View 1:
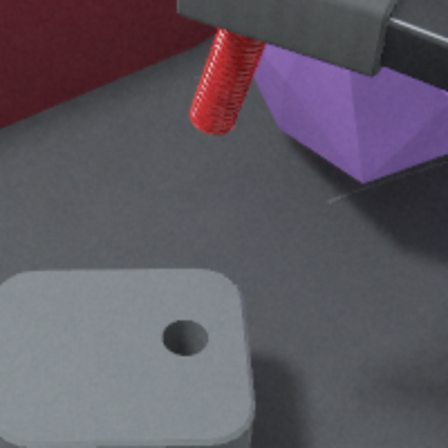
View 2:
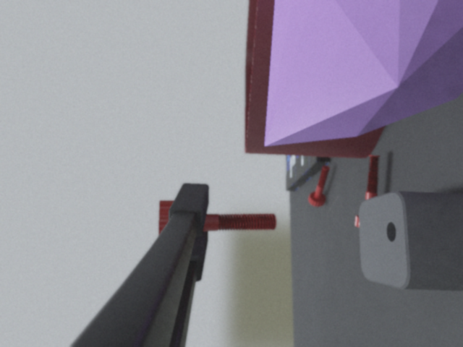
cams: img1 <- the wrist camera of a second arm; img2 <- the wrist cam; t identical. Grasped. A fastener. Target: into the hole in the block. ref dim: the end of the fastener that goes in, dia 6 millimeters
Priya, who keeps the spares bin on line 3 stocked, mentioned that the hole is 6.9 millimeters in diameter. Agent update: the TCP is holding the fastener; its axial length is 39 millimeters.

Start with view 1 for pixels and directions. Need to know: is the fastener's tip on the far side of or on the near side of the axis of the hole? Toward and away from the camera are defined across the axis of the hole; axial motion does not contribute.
far side
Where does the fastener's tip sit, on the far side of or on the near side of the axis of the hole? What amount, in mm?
2.1 mm to the far side
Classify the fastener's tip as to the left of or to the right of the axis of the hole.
right
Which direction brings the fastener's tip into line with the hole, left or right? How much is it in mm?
1.1 mm left
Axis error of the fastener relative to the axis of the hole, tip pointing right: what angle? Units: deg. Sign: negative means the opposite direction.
-12
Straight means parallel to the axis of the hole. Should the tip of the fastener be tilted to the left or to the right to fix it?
The tip should be tilted to the right.
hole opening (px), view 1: (185, 337)
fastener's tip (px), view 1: (211, 119)
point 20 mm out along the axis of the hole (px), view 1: (192, 246)
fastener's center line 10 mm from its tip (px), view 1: (233, 61)
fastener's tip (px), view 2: (274, 221)
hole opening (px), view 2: (391, 231)
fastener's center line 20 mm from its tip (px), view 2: (216, 222)
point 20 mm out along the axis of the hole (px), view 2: (334, 229)
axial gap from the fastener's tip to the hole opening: 41.5 mm
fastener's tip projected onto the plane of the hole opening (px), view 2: (392, 226)
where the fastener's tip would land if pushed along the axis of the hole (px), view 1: (193, 327)
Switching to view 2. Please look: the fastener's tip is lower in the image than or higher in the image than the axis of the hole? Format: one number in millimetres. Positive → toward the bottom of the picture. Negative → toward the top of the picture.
-2.0
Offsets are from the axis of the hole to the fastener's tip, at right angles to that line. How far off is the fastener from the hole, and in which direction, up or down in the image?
2.0 mm up
